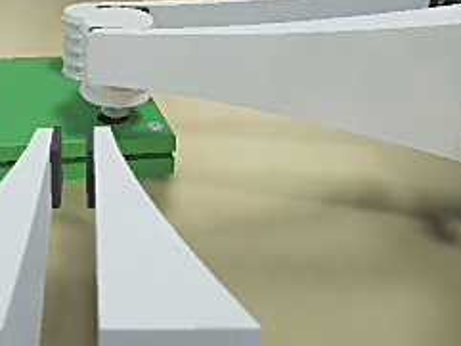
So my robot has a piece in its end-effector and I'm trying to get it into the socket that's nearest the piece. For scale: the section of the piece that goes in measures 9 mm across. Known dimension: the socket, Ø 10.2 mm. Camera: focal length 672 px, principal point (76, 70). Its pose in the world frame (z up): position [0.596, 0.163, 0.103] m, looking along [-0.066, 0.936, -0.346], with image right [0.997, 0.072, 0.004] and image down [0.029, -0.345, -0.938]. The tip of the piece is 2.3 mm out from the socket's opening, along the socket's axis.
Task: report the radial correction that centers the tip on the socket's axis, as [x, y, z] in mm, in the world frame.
[-0.8, -0.3, 0.0]

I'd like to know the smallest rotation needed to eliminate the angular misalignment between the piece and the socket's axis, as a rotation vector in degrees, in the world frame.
[-6, 0, 0]

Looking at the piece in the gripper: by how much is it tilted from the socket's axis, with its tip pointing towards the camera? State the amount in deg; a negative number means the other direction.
-6

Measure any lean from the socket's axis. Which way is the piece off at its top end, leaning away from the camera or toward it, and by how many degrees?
Toward the camera, 6°

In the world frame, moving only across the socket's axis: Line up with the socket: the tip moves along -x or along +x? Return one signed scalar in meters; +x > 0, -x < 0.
-0.0008

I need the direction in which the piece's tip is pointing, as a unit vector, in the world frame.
[0.00, 0.10, -1.00]

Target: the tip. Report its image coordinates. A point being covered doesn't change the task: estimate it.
(115, 111)

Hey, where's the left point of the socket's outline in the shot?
(97, 117)

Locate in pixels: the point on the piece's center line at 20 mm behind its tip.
(116, 55)

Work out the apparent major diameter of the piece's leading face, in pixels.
26

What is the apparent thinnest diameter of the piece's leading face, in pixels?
13

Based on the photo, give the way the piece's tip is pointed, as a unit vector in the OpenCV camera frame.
[0.00, 0.90, 0.43]

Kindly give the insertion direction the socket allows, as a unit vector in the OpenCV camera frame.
[0.00, 0.94, 0.35]

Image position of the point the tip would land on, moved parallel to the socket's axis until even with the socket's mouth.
(115, 117)

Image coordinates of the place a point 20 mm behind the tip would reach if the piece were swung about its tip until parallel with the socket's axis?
(116, 52)
